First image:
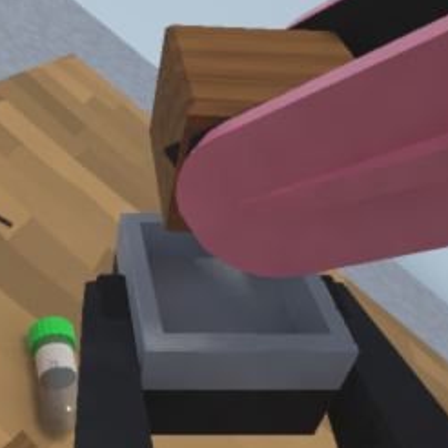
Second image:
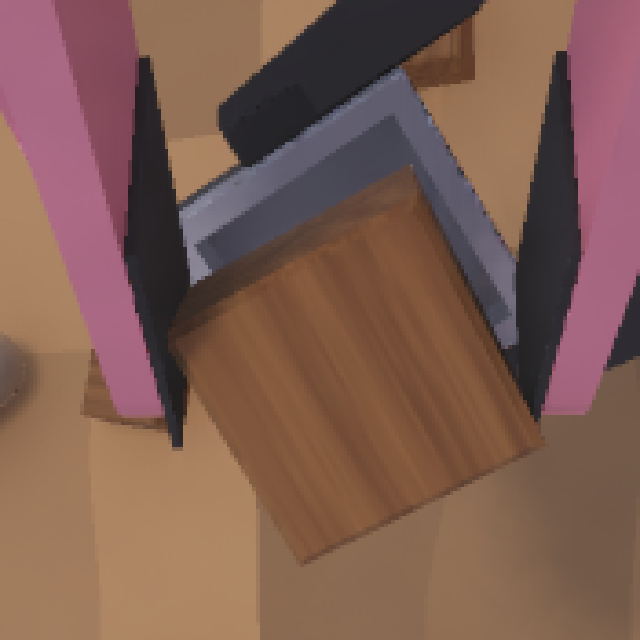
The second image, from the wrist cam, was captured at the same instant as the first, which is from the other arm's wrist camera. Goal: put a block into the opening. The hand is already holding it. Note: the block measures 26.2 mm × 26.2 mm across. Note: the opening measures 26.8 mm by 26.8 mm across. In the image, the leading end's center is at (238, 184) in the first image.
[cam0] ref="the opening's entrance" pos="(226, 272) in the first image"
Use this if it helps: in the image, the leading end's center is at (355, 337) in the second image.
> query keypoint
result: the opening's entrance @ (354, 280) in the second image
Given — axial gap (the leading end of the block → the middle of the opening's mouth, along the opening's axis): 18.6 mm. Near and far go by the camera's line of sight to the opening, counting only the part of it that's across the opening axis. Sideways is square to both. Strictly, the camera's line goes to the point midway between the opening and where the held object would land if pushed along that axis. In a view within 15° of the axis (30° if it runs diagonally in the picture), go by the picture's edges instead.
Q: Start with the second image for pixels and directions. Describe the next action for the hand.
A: Roll the block 4° counterclockwise, as seen from its rear end. Move the block 2 mm up in the image. Then guide it straight in.
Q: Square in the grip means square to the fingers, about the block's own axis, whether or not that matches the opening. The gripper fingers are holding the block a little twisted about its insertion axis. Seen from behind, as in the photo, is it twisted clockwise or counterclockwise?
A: Counterclockwise
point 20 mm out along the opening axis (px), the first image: (253, 181)
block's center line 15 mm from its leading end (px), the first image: (261, 101)
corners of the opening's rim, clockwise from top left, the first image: (139, 222), (277, 223), (331, 333), (163, 333)
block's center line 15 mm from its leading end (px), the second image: (355, 376)
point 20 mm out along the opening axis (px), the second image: (354, 321)
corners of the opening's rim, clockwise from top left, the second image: (193, 245), (392, 113), (512, 315), (319, 432)
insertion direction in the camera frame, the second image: [0.03, -0.41, 0.91]
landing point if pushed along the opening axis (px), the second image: (355, 297)
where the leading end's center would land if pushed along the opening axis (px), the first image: (215, 268)
